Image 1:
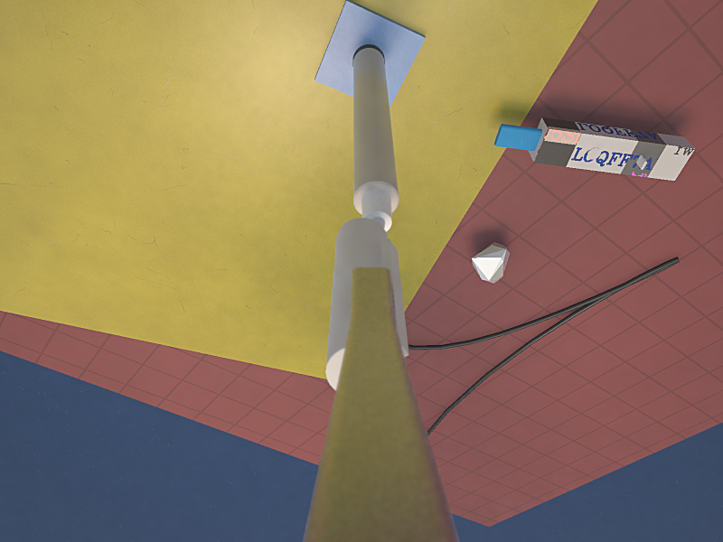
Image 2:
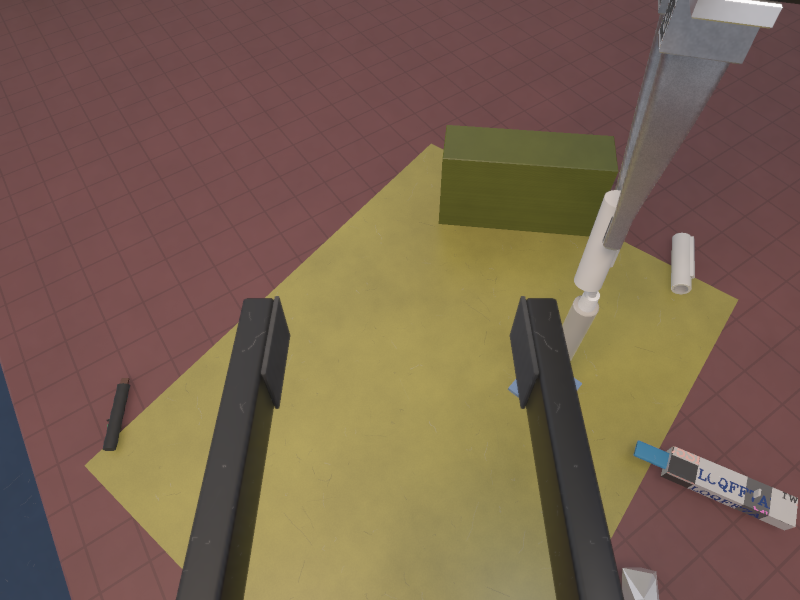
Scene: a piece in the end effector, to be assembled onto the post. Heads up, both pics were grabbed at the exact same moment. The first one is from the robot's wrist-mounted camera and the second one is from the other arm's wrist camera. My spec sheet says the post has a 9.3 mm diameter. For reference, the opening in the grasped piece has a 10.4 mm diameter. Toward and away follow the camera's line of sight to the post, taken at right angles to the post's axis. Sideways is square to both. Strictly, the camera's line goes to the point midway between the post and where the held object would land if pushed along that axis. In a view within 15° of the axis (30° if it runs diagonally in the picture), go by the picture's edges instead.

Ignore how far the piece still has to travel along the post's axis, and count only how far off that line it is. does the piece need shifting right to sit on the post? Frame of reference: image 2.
yes
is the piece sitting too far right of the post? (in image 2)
no
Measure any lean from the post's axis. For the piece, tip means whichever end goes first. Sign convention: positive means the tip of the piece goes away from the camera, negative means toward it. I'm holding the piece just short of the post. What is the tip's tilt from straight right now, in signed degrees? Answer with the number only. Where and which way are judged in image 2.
-10
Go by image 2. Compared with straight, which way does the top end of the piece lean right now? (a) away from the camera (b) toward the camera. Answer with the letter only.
a
